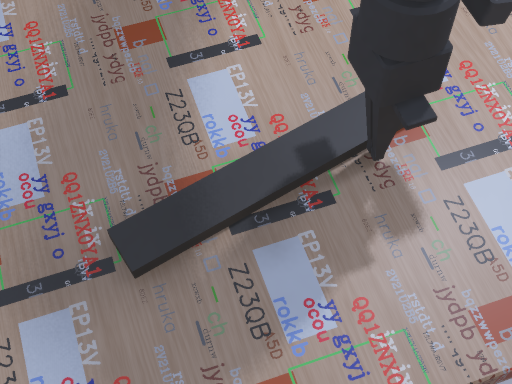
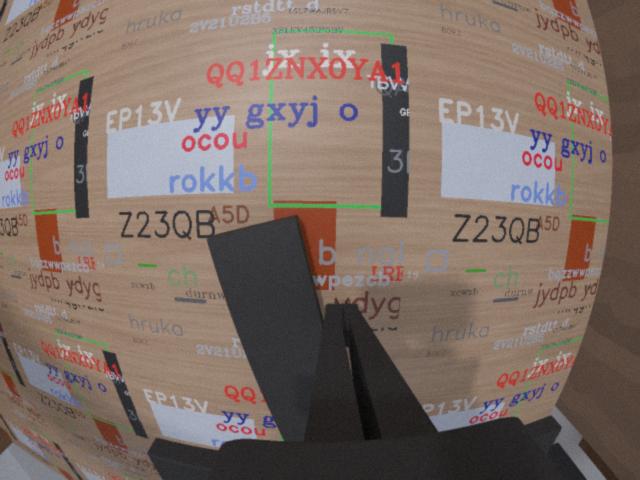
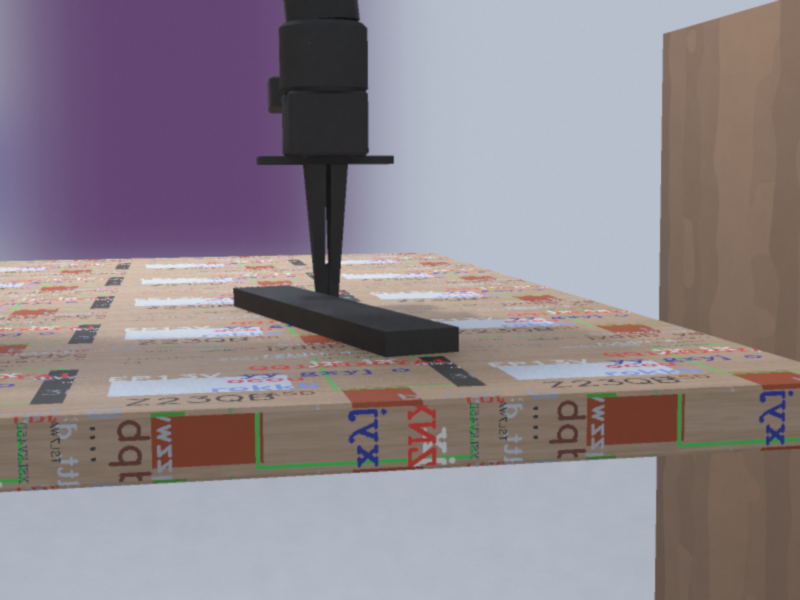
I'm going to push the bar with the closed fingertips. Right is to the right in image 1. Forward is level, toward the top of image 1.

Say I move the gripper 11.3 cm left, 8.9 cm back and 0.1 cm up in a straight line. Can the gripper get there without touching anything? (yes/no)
yes
